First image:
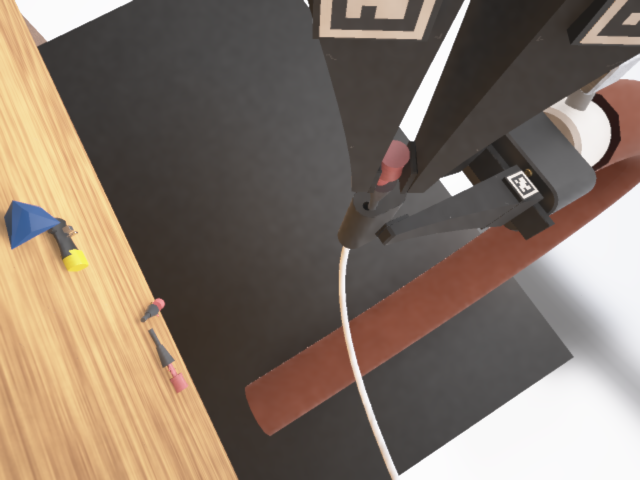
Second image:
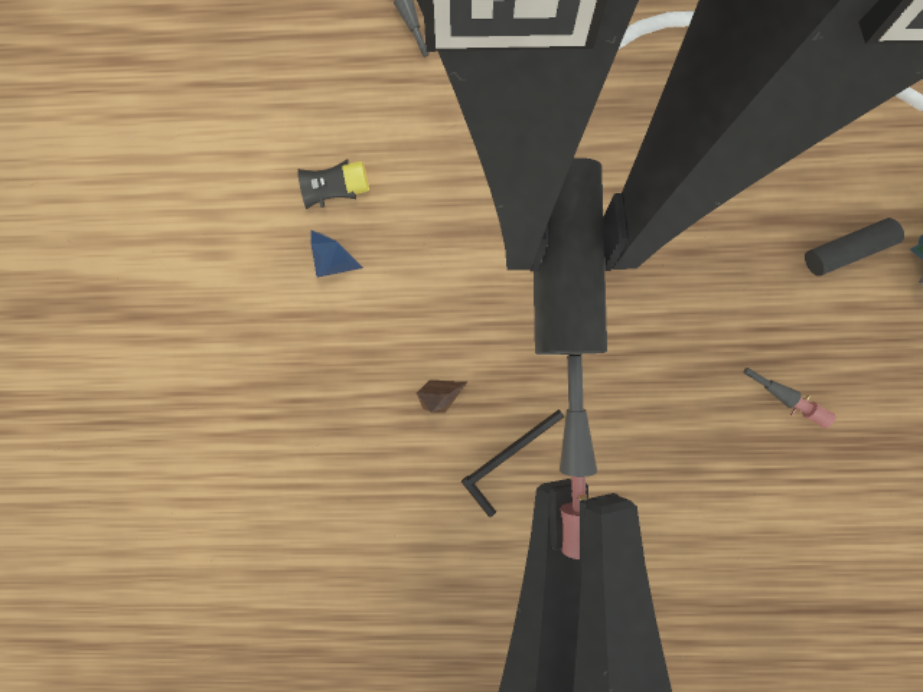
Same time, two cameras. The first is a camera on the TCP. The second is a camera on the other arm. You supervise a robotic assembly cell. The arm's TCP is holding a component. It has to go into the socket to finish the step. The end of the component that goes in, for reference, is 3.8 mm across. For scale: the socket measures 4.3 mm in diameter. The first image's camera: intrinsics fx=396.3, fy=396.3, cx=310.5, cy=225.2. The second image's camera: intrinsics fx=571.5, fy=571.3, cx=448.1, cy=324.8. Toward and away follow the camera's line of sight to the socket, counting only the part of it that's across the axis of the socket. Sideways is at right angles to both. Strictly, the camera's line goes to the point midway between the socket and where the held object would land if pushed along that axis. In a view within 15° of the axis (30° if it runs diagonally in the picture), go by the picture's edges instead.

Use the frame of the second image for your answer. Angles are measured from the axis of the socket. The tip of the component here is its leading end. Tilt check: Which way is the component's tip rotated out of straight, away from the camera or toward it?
The tip is rotated 8° toward the camera.

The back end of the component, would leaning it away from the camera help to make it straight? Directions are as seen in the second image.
No

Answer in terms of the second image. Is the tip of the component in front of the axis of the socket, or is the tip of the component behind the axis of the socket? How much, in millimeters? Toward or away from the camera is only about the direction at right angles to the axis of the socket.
In front, 1.2 mm

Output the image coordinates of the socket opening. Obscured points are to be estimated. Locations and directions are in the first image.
[367, 206]

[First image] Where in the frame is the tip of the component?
[371, 206]

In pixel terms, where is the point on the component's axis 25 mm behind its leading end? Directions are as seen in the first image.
[381, 185]

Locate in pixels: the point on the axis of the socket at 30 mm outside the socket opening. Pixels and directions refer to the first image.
[384, 173]

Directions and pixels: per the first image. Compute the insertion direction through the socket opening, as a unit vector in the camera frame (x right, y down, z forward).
[-0.09, 0.37, 0.93]

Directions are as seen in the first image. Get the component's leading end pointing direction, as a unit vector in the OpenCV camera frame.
[0.01, 0.28, 0.96]

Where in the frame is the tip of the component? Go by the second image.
[574, 355]

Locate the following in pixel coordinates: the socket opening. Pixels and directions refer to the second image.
[568, 354]

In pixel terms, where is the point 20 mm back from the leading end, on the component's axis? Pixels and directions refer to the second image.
[576, 431]

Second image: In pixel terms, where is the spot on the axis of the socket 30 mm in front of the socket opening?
[570, 470]

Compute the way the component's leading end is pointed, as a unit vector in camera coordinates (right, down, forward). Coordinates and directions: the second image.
[-0.04, -1.00, -0.06]

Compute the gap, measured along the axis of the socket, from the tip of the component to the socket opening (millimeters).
0.3 mm

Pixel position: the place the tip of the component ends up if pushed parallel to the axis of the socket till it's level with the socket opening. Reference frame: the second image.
[574, 354]

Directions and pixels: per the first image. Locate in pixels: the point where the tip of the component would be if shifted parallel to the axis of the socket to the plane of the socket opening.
[371, 207]
